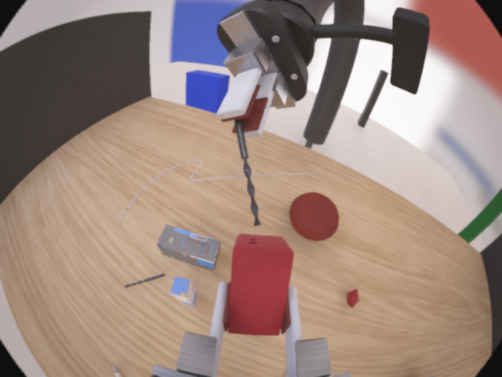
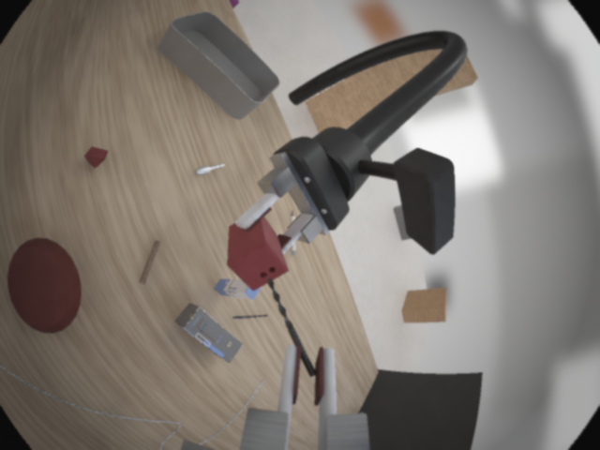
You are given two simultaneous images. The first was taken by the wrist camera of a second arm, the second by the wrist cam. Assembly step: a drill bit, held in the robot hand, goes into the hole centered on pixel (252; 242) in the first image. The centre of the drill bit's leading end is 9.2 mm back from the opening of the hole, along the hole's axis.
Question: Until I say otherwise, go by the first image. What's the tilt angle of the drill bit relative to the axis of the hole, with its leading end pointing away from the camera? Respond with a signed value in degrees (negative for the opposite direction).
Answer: 2.9

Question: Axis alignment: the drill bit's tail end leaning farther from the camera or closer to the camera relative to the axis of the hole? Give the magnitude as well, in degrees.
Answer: Closer, 2.9 deg

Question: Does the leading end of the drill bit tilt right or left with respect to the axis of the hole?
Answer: Right

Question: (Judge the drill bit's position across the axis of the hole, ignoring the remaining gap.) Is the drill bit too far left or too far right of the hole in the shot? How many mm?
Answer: Right, 1.7 mm

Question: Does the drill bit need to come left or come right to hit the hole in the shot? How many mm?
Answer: Left, 1.7 mm

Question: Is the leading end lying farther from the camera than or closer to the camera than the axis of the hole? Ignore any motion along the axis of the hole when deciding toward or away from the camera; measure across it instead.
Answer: Farther

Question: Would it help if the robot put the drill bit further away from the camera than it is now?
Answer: No
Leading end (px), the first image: (257, 225)
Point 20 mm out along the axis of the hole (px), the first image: (256, 205)
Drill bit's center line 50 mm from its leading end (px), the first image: (240, 134)
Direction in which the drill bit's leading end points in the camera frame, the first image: [0.19, 0.98, 0.00]
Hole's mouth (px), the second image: (272, 269)
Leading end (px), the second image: (269, 279)
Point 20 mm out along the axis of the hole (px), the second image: (277, 290)
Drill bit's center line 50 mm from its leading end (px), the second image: (300, 349)
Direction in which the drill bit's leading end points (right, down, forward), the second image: [-0.40, -0.60, 0.69]
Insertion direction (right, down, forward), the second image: [-0.26, -0.45, 0.86]
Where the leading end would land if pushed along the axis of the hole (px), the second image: (267, 270)
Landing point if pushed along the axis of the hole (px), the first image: (256, 241)
